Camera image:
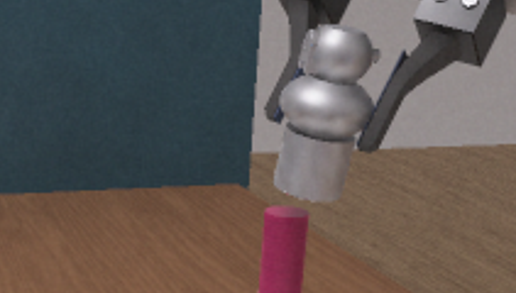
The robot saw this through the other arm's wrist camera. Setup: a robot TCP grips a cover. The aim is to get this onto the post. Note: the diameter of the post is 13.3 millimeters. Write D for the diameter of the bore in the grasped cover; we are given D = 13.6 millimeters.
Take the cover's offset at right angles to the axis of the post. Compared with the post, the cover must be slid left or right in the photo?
Left

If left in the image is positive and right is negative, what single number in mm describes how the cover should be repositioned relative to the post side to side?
+5.2 mm

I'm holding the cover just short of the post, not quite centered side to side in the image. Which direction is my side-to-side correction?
Leftward.

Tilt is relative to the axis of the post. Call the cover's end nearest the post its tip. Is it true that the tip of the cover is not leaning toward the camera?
Yes

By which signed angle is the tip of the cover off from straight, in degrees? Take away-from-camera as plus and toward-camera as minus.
+5°

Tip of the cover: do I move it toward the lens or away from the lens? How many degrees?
Toward the lens, 5°

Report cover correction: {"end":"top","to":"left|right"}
{"end":"top","to":"left"}
